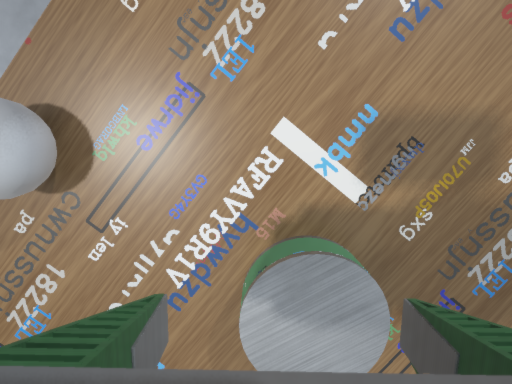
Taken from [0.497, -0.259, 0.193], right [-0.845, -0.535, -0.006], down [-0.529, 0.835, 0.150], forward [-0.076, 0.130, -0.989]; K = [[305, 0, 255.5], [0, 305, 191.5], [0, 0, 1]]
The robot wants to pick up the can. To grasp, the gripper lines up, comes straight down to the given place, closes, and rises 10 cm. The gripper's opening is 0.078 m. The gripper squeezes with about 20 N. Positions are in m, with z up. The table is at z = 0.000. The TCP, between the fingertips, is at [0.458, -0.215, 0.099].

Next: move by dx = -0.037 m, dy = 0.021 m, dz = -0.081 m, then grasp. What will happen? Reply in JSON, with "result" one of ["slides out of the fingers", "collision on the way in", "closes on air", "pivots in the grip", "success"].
{"result": "collision on the way in"}

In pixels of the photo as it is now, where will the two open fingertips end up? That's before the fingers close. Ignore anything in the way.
[241, 300] and [368, 302]
